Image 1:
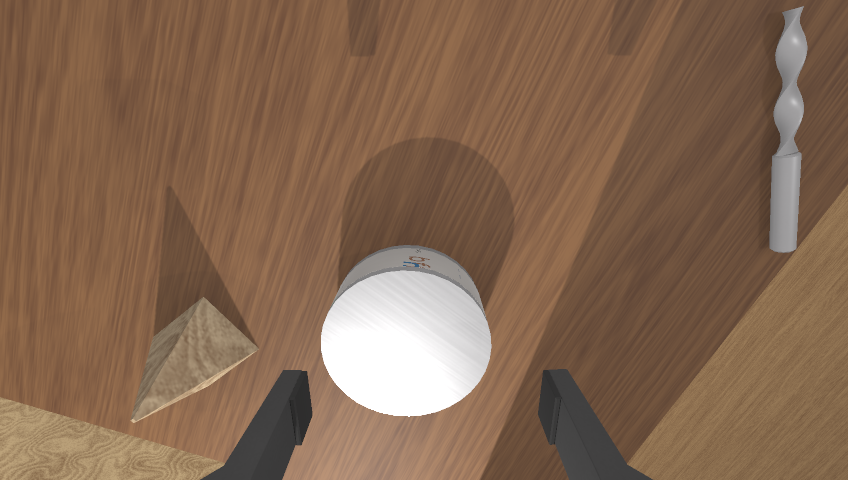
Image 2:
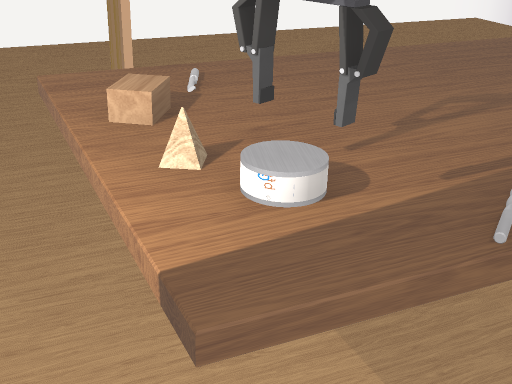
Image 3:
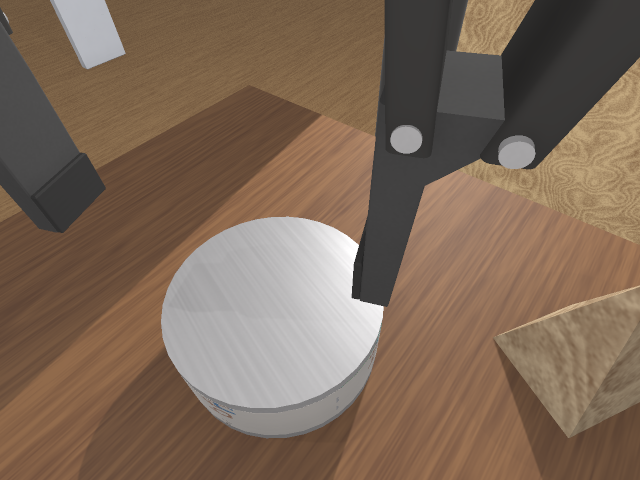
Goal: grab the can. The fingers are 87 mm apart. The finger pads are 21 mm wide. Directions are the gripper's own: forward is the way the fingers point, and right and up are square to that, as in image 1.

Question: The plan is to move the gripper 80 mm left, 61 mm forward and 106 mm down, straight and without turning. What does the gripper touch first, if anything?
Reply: Nothing

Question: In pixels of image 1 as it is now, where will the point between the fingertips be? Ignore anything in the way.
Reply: (297, 461)
